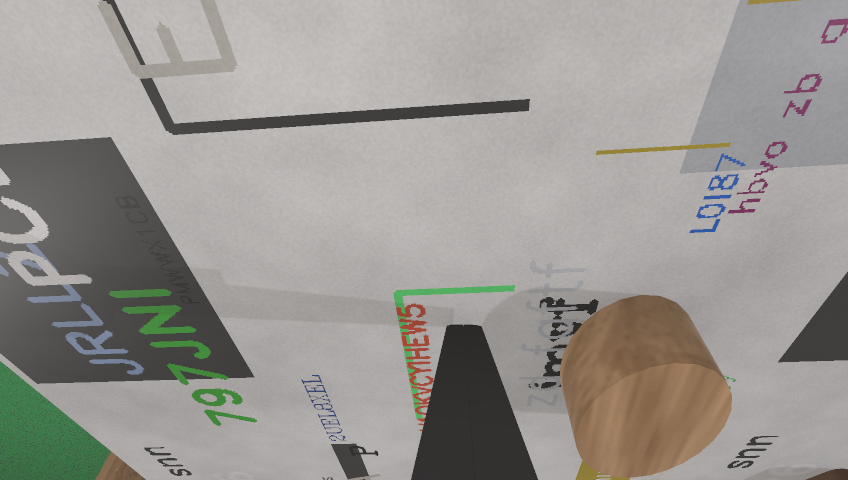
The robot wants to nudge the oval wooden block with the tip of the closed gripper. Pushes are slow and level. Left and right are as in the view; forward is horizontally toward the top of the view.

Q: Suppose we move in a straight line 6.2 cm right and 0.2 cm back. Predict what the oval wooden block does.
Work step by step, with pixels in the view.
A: The push goes from (463, 332) to (670, 340).
In the view, it goes mostly right.
The center of mass is at (635, 395). Projected to the push's height, it's at (628, 377).
The push's line passes above the center of mass.
Pushing right, above the center of mass, turns it clockwise.
Answer: It slides, and turns clockwise by about 40° (seen from above).
